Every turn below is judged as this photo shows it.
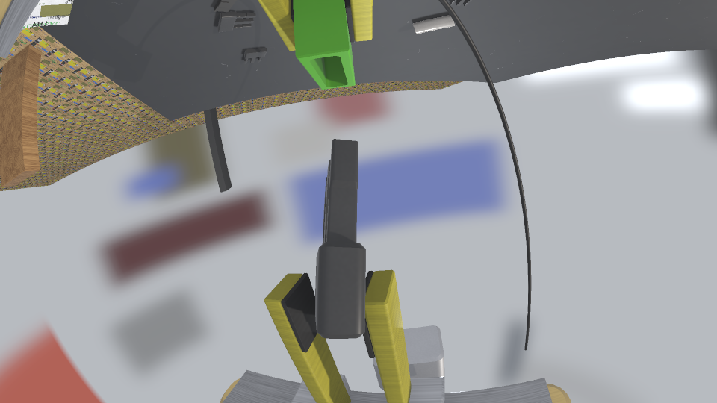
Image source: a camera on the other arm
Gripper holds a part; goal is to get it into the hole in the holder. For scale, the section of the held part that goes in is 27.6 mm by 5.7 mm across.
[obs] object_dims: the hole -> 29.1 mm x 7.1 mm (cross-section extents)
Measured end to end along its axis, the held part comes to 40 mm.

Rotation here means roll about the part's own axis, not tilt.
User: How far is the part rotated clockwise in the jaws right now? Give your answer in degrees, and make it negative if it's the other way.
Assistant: 28

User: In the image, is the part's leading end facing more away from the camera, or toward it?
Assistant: away
